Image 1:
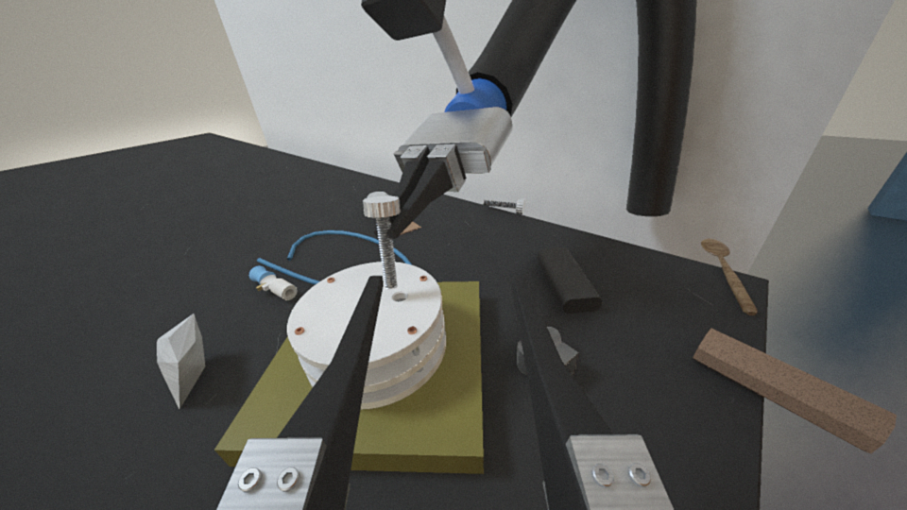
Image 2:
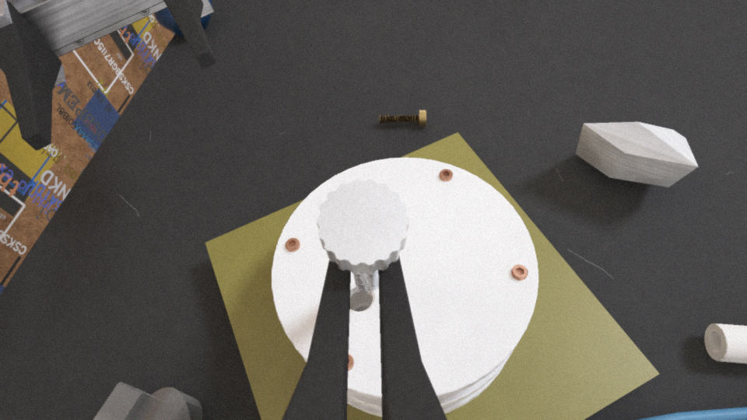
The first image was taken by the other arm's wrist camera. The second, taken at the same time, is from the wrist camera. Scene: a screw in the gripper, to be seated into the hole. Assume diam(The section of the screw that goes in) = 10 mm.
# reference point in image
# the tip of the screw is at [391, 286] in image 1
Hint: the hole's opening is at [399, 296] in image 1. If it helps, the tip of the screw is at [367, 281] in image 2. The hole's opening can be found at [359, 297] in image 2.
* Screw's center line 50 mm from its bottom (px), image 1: [383, 222]
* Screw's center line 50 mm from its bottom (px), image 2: [364, 240]
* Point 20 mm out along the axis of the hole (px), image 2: [353, 277]
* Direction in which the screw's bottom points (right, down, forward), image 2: [0.01, 0.39, 0.92]
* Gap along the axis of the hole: 10 mm
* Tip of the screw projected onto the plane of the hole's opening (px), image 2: [369, 291]
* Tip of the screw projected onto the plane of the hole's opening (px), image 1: [393, 296]

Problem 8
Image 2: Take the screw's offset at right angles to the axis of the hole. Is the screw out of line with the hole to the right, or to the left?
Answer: right

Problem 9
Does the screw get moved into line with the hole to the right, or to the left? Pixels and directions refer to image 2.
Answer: left

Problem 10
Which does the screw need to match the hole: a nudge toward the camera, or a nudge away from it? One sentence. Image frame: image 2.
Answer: It needs a nudge toward the camera.

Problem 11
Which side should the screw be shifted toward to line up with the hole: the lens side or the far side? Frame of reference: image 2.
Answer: the lens side

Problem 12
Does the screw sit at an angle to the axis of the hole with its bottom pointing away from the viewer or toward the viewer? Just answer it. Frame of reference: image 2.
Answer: Away

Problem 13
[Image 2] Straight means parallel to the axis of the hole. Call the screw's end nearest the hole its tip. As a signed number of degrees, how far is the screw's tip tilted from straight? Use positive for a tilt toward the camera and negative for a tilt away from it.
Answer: -11°

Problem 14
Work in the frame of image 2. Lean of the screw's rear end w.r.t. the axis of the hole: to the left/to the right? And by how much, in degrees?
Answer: Right, 2°

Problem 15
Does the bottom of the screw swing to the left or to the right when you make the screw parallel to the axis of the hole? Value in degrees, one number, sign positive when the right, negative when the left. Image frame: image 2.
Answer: 2
